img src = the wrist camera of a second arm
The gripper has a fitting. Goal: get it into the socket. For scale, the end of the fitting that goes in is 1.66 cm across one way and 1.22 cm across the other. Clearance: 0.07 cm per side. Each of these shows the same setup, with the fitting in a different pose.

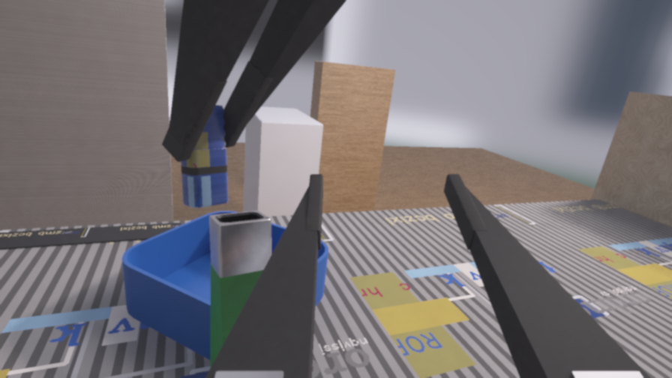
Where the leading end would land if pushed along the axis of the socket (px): [206, 218]

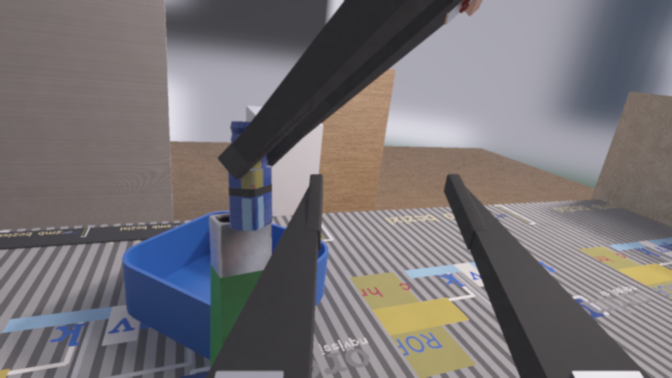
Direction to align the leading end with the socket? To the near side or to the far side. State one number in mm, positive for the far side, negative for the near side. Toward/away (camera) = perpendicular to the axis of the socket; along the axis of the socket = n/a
+15.6
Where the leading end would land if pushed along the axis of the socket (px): [252, 225]

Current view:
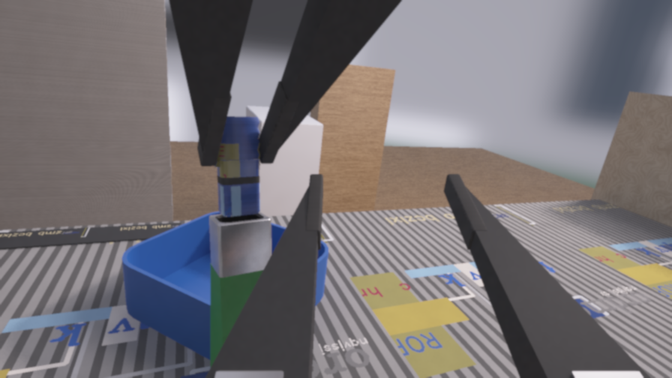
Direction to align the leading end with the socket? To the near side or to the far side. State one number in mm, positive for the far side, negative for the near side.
0.0
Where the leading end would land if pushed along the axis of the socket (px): [239, 217]

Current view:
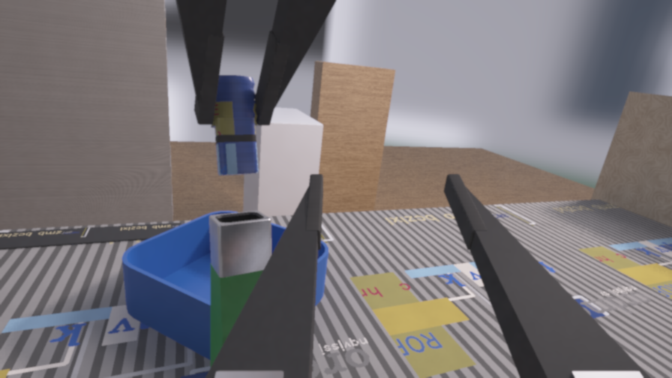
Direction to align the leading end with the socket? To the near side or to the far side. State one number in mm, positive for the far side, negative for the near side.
-0.1
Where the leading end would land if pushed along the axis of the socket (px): [239, 217]

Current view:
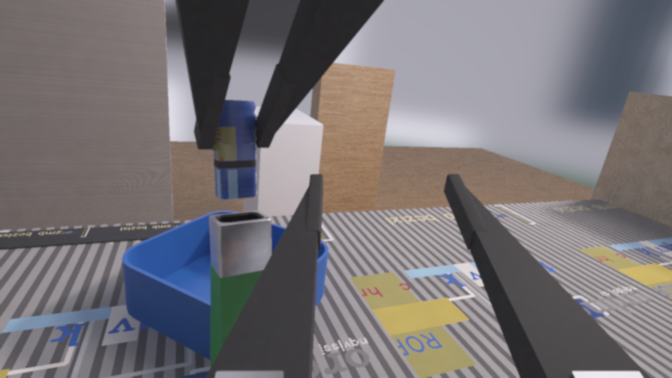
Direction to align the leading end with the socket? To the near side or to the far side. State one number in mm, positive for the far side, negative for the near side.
-2.6
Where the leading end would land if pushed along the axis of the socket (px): [236, 215]

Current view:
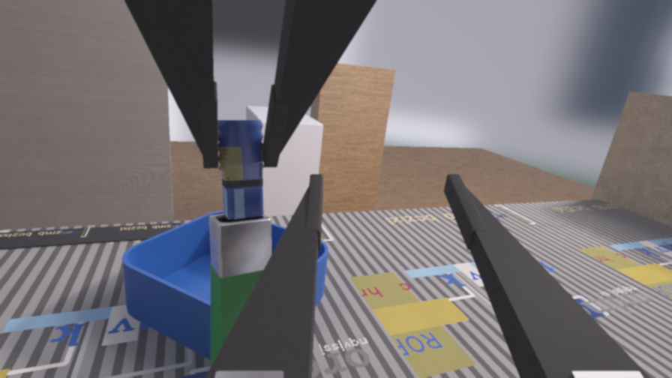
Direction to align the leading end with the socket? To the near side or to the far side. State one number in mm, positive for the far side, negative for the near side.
-0.8
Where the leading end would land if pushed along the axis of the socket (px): [244, 216]

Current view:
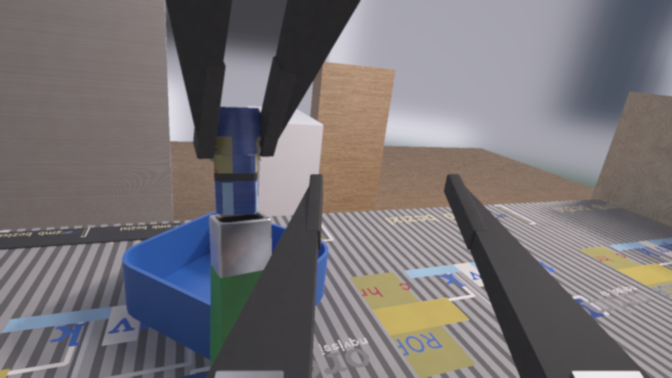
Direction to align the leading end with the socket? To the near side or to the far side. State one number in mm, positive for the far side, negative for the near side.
+11.9
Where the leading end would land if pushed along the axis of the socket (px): [237, 224]

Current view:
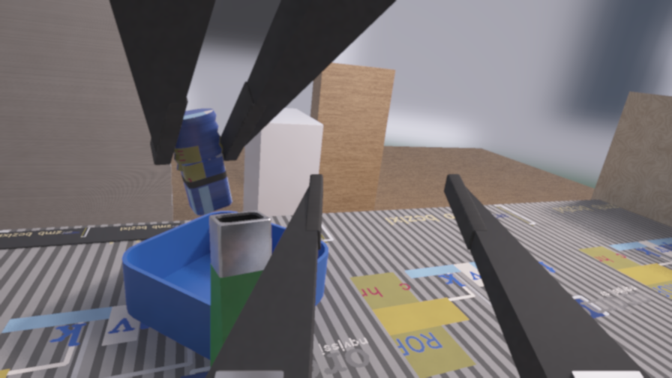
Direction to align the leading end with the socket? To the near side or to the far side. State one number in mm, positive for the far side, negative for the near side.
-3.7
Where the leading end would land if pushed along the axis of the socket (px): [211, 216]
